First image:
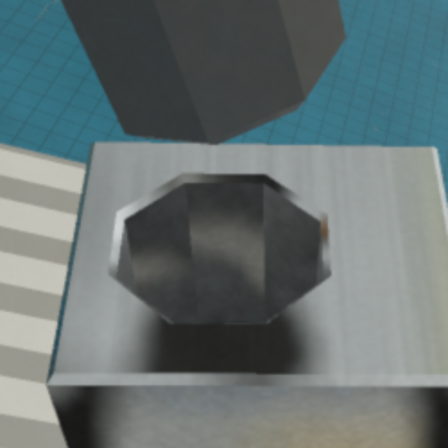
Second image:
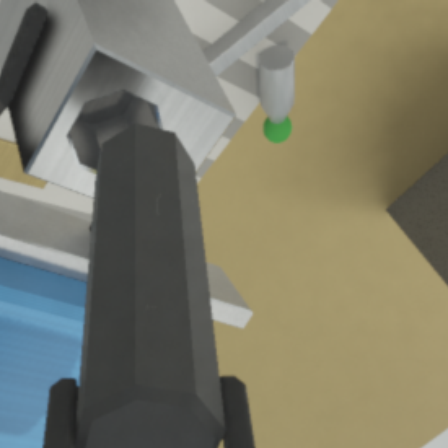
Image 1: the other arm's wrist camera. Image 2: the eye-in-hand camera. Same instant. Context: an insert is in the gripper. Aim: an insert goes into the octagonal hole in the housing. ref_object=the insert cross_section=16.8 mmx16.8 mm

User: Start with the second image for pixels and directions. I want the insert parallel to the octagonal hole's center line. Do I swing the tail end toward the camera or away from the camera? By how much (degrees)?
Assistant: away, 12°
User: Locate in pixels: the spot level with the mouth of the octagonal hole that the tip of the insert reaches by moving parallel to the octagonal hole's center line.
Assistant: (128, 126)
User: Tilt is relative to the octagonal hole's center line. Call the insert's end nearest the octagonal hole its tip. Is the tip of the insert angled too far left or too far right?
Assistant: Too far right
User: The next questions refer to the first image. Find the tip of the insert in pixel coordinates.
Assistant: (227, 77)
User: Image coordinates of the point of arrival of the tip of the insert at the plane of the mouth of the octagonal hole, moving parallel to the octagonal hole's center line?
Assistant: (233, 220)
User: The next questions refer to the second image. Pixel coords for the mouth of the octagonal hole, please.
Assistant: (116, 137)
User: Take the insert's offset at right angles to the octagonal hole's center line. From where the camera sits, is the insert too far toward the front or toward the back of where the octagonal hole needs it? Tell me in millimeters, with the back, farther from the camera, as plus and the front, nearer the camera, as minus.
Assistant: -1 mm
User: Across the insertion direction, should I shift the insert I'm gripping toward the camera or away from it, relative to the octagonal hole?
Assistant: I should shift it away from the camera.
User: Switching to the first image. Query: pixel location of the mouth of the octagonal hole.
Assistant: (221, 243)
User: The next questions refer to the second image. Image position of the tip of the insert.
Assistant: (144, 168)
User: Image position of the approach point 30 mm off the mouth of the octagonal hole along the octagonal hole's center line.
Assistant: (154, 238)
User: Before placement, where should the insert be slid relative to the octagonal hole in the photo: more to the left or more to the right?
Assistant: It should be slid more to the left.
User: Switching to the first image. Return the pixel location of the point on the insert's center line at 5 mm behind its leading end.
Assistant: (204, 12)
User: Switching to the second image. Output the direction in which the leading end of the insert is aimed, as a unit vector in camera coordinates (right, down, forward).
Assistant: [-0.05, -0.69, 0.72]
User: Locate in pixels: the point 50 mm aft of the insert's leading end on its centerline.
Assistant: (147, 345)
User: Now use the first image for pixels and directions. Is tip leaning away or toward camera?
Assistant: toward
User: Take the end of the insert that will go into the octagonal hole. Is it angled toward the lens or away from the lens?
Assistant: Toward the lens
